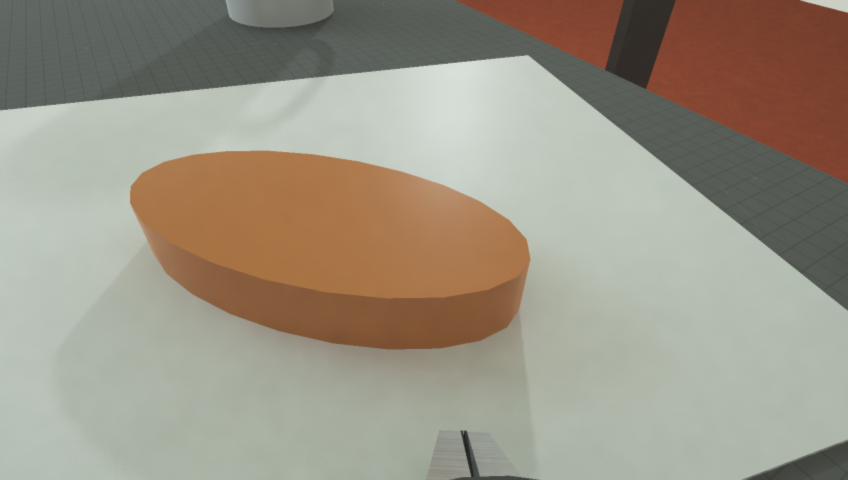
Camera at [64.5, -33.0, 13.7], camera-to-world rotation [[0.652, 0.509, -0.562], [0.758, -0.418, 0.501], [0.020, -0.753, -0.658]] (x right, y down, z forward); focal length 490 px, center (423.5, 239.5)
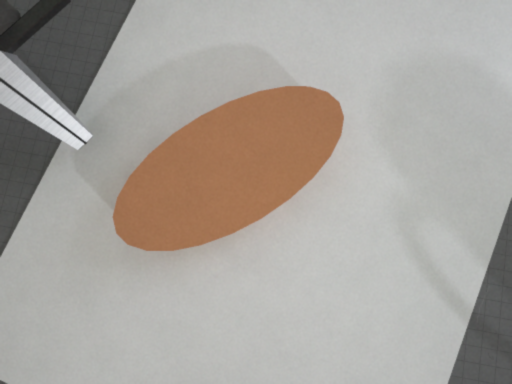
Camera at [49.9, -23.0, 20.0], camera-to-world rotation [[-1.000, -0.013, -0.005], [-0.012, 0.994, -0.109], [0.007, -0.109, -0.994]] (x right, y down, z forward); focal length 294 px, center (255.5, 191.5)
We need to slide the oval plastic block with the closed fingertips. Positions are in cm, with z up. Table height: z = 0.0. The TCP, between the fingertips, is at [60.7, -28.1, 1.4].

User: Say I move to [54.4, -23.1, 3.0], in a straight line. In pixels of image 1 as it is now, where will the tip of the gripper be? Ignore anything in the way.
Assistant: [444, 206]

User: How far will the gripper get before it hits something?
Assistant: About 4.0 cm

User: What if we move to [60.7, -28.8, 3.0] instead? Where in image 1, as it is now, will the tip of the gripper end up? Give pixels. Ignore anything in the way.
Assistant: [446, 430]
